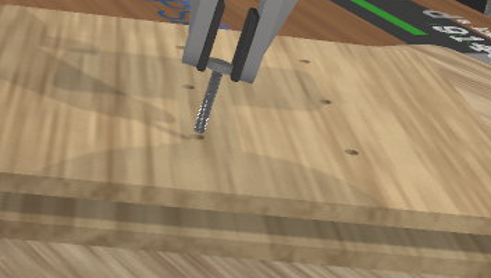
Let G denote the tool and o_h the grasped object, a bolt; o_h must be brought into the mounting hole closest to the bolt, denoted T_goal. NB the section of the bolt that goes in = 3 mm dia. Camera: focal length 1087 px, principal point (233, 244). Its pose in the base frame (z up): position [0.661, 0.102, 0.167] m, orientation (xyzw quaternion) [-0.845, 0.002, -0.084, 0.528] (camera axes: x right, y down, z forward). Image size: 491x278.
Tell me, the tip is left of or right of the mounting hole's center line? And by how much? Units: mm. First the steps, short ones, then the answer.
Tip at (198, 131), mounting hole at (196, 136)
Gap along the axis ≈ 3.0 mm
Pushed straight in, it lands at (197, 141)
Its miss has a component of 1.0 px right
Scale that way ≈ 3.7 px/mm
Offset = 1.0 / 3.7 = 0.3 mm
So: 0.3 mm right
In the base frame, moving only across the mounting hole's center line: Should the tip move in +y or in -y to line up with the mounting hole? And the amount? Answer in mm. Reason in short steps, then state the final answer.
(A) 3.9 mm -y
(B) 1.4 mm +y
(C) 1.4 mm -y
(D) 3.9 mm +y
Move right ≈ -0.3 mm, along [0.99, -0.11, 0.00]
Move away from the camera ≈ 3.9 mm, along [0.11, 0.99, 0.00]
y: -0.3 × -0.11 + 3.9 × 0.99 = 3.9 mm
So: D
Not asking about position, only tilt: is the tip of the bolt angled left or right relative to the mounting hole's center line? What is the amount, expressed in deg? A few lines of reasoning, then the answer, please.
Tip at (198, 131)
10 mm back along its center line: (209, 96)
If it were straight, that would be at (203, 96)
The difference has a component of 6.4 px right
At about 3.79 px/mm, that's 6.4 / 3.79 = 1.7 mm
Its top leans asin(1.7 / 10) = 10° that way, so its tip points left
So: 10° left
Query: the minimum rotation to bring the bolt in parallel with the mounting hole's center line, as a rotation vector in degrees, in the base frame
[3, -10, 0]
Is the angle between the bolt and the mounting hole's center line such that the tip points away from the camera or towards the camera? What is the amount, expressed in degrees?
4° towards
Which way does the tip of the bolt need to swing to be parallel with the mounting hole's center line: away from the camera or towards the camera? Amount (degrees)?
4° away
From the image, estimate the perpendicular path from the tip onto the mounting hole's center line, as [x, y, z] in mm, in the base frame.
[0.2, 3.9, 0.0]
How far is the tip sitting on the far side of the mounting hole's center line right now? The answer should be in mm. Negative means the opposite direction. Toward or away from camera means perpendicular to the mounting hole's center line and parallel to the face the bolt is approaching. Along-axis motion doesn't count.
-3.9
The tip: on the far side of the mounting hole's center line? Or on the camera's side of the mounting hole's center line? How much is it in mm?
3.9 mm to the camera's side
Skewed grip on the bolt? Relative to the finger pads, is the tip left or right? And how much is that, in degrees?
0°
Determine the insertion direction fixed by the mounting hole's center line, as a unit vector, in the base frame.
[0.00, 0.00, -1.00]
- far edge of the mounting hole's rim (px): (197, 134)
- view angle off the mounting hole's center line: 70°
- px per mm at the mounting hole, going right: 3.7
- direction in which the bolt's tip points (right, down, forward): [-0.31, 0.88, 0.35]
